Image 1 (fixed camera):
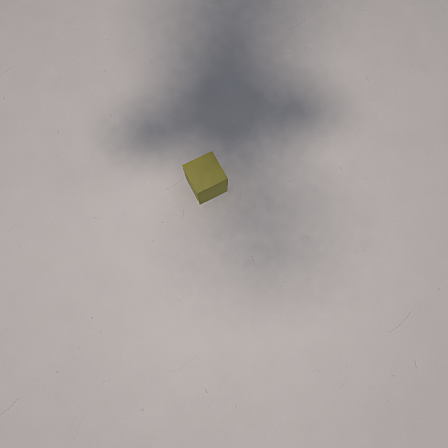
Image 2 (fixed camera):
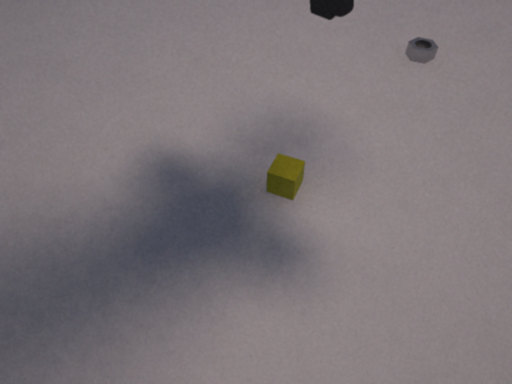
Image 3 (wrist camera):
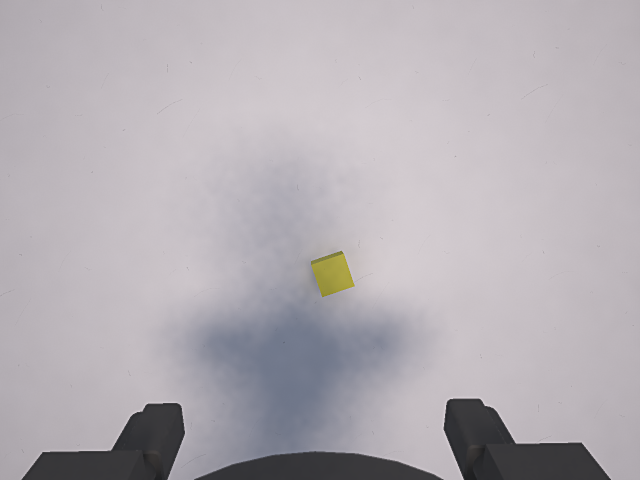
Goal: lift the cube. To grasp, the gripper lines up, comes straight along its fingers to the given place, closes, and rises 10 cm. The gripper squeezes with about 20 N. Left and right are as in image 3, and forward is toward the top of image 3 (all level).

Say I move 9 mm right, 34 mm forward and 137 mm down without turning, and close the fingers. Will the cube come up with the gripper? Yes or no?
Yes
